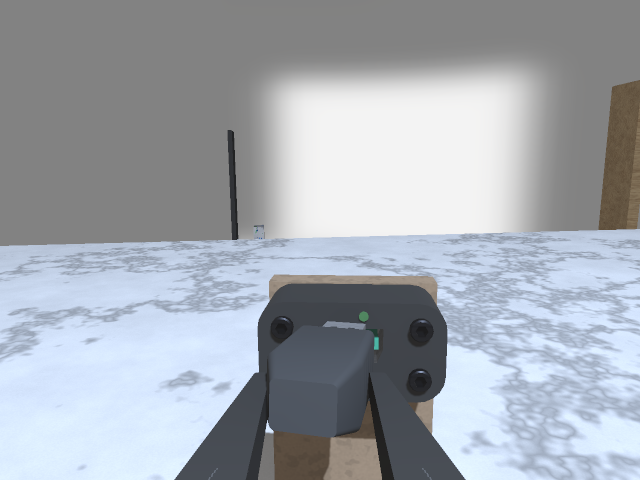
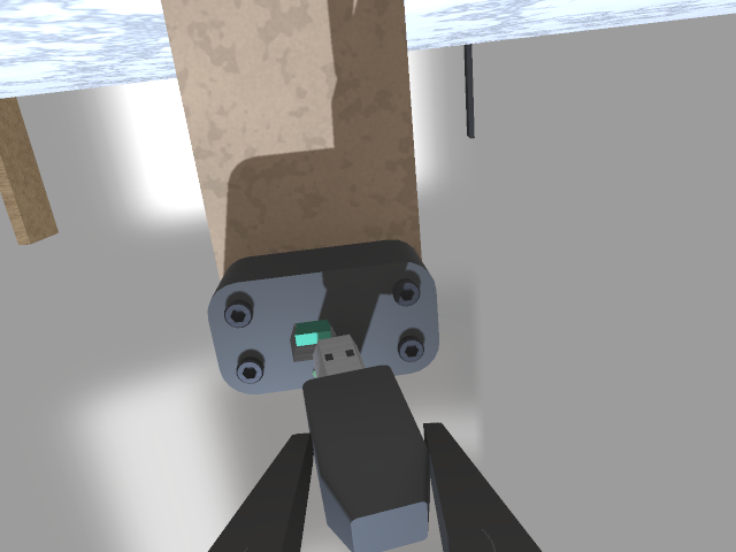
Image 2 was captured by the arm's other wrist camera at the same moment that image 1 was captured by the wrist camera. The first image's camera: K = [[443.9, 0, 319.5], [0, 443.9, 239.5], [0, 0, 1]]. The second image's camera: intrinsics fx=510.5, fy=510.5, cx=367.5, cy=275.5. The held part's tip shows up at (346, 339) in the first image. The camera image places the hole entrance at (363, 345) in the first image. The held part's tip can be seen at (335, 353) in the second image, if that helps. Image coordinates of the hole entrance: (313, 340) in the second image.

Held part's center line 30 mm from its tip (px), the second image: (377, 488)
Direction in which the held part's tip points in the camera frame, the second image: [-0.23, -0.44, 0.87]
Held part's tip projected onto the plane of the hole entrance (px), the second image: (335, 348)

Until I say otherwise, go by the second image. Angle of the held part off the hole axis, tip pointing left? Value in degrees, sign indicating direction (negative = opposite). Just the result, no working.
+8

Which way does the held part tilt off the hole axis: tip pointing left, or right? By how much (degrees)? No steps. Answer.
Left, 8°
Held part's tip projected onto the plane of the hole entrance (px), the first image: (346, 336)
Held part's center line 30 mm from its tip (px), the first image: (313, 391)

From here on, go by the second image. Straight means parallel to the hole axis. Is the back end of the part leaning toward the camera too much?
No

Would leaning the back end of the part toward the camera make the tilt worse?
No
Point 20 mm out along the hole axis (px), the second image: (312, 403)
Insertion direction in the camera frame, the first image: [0.08, -0.17, 0.98]

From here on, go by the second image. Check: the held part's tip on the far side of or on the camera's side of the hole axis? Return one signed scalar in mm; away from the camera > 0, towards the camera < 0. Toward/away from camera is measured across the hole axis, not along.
+1.7

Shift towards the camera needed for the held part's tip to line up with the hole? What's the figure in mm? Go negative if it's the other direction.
+1.7
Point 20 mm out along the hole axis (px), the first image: (365, 393)
